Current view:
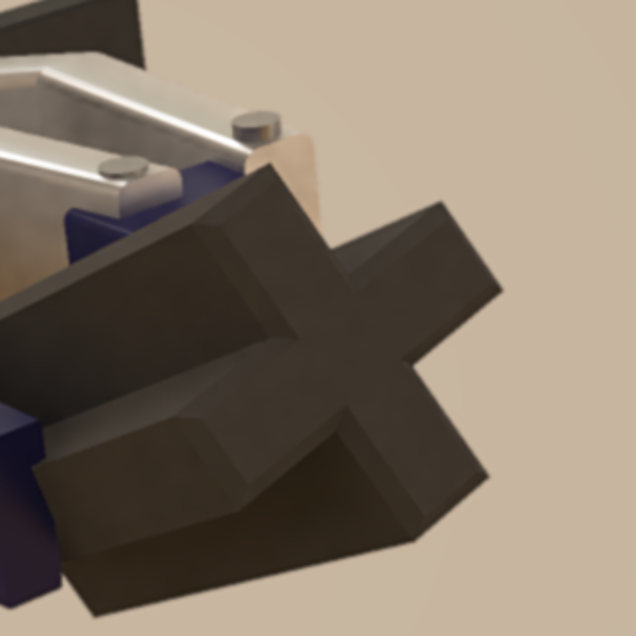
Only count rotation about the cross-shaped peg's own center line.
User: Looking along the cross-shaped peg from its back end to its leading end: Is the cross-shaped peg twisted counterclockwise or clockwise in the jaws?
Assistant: Clockwise
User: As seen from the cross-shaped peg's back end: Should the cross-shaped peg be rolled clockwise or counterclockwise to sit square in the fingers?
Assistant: Counterclockwise
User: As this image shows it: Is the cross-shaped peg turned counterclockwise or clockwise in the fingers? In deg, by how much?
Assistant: Counterclockwise, 15.5°
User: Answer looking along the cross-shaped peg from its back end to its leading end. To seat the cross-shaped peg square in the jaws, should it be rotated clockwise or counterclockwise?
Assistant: Counterclockwise
